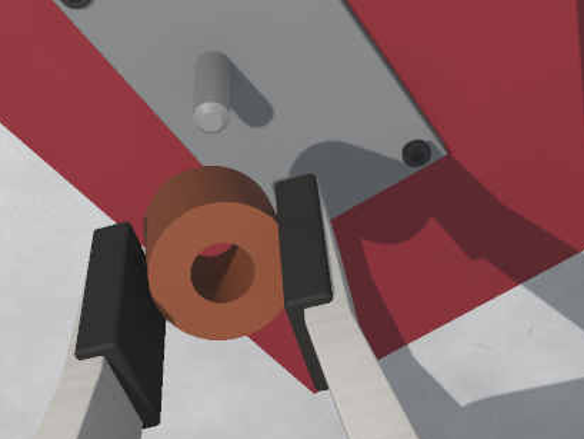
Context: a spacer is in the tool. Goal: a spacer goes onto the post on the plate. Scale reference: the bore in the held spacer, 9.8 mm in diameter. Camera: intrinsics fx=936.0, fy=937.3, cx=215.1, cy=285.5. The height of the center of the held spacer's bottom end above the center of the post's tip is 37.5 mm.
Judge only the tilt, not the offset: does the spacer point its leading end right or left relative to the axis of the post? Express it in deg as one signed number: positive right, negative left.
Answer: -6.0

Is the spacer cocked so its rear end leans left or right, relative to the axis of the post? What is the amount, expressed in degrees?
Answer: 6.0° right

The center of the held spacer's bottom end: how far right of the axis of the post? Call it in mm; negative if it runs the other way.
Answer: -0.2

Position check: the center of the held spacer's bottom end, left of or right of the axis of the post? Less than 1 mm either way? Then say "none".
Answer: none

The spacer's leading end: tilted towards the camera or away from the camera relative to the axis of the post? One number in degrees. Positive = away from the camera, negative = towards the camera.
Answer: 18.7

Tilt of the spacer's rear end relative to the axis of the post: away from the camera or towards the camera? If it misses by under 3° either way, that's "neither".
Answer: Towards

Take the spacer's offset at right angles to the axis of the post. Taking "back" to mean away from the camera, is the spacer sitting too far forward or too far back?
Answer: too far forward

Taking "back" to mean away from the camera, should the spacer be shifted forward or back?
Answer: back
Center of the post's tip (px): [211, 122]
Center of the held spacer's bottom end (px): [209, 229]
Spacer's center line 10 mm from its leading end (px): [216, 250]
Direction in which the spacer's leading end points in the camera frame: [-0.11, -0.39, 0.91]
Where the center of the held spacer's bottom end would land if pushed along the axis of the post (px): [210, 111]
